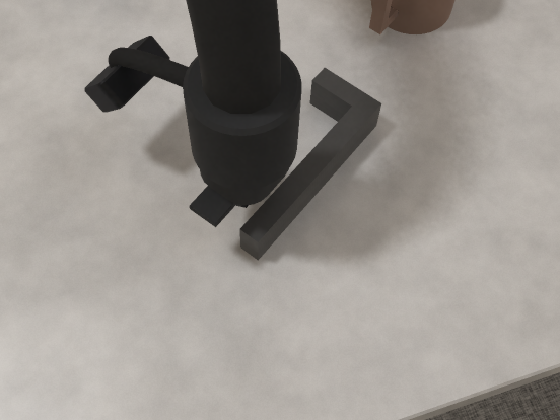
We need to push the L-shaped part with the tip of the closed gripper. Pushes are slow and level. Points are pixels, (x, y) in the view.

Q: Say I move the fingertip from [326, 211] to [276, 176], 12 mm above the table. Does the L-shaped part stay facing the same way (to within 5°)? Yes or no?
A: No
